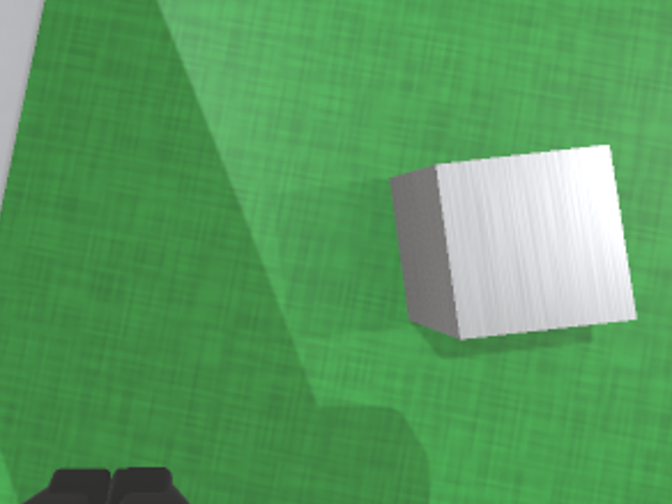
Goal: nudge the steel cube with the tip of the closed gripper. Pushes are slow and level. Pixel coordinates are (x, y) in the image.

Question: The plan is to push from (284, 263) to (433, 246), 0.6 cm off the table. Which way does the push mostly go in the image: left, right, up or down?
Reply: right

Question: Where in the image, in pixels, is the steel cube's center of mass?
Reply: (499, 240)

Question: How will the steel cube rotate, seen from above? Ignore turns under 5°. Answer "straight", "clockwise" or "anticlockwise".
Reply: straight
